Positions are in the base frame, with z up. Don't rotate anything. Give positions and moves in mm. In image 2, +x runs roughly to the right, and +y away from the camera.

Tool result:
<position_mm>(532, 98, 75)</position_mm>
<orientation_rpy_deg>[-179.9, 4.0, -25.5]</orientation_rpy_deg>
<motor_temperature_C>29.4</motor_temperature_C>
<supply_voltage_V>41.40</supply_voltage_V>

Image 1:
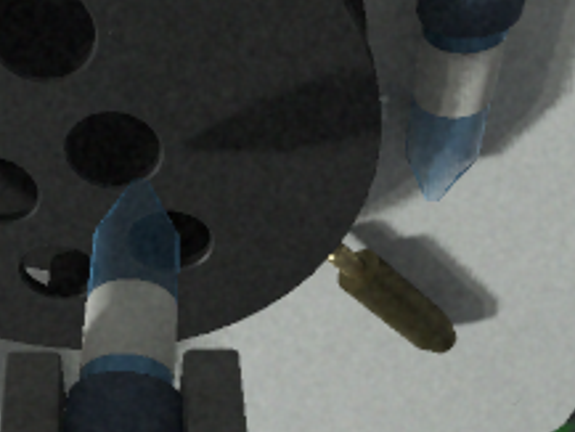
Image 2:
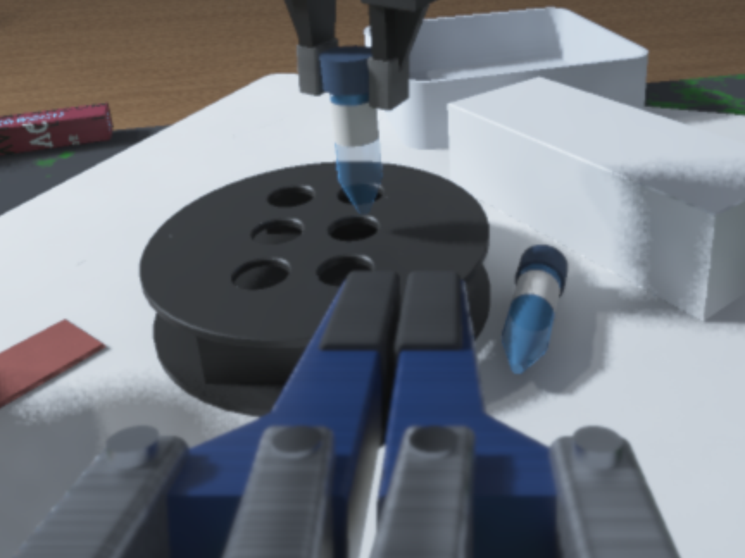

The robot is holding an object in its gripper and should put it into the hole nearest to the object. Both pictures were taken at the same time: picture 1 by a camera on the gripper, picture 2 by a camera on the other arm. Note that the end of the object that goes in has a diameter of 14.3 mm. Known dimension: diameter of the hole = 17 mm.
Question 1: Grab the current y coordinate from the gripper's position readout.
98 mm
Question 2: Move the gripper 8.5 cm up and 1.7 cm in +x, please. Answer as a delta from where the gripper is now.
(17, 0, 85)
